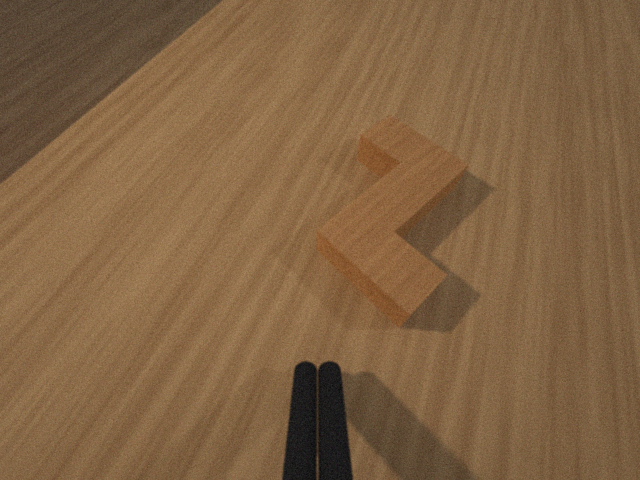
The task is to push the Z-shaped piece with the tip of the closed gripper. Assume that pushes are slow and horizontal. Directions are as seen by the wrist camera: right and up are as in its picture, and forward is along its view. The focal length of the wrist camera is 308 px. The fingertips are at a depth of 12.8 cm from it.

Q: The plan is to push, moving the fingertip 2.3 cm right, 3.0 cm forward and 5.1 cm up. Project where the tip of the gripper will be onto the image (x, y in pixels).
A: [362, 248]

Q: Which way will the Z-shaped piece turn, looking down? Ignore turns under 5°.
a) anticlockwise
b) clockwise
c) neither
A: c
